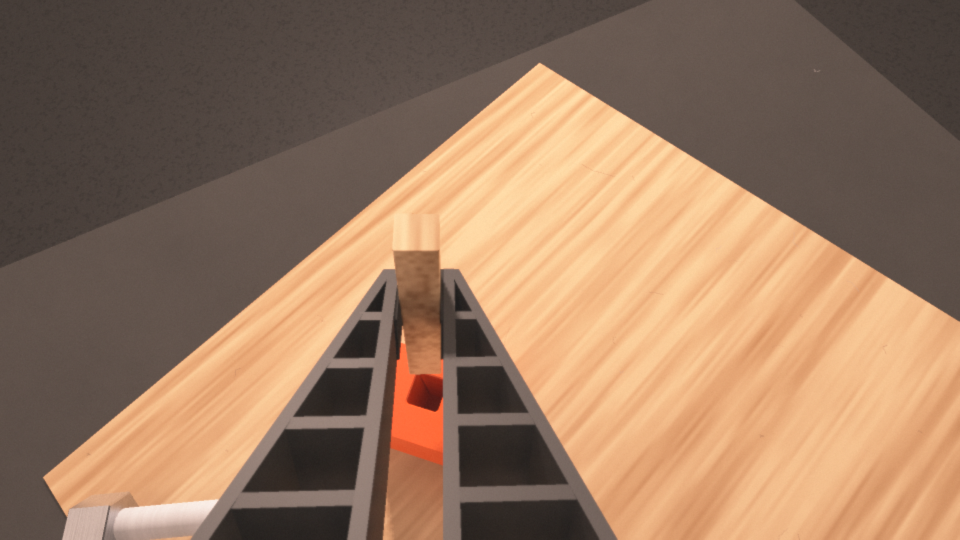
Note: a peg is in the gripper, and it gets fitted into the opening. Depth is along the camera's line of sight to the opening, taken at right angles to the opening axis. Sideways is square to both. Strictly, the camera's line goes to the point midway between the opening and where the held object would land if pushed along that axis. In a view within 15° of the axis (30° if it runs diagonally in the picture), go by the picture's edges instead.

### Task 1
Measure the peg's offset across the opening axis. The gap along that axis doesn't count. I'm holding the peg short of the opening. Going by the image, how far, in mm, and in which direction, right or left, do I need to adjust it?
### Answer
5.1 mm, left
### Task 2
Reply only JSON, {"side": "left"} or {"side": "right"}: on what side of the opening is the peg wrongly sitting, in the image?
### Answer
{"side": "right"}
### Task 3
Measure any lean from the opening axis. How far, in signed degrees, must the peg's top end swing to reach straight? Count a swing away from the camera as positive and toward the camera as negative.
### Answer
-2°
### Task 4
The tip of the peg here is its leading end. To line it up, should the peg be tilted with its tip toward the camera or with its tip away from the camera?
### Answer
Tilt it 2° with its tip away from the camera.
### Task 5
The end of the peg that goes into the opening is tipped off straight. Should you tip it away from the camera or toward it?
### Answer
away
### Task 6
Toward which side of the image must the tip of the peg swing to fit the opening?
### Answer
Right
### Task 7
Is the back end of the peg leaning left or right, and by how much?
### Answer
Right, 9°
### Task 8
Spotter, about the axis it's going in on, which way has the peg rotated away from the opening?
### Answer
Counterclockwise
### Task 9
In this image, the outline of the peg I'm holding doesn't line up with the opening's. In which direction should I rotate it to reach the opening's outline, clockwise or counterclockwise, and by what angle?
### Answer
Clockwise, 20°.
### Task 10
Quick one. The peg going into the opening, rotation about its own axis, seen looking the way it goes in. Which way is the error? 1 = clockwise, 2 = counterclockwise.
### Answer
2
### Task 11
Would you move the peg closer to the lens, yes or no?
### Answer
Yes
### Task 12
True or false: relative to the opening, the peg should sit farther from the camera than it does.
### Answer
False
